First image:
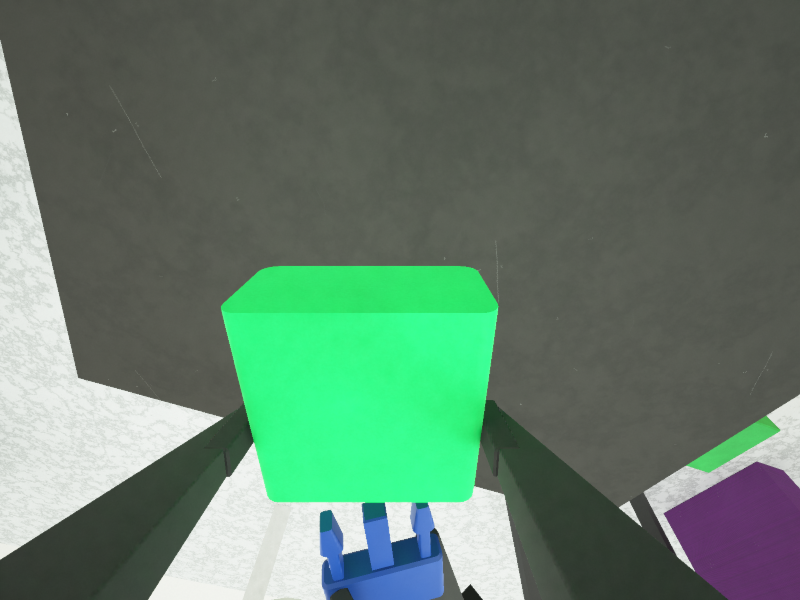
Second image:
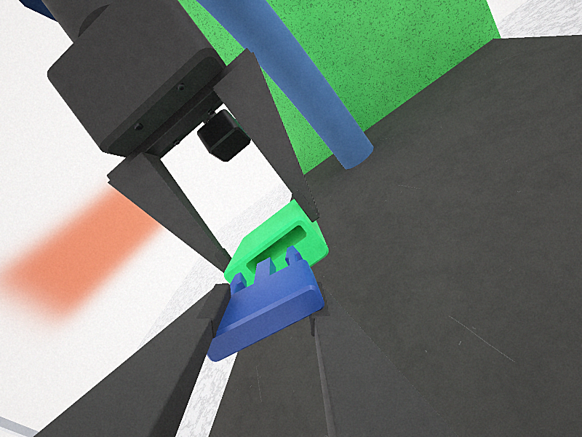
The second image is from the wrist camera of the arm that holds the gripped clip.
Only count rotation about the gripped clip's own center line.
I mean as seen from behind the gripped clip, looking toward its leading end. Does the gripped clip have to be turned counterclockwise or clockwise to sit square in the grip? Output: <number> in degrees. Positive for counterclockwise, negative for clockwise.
-26
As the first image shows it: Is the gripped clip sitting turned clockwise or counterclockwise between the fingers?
clockwise
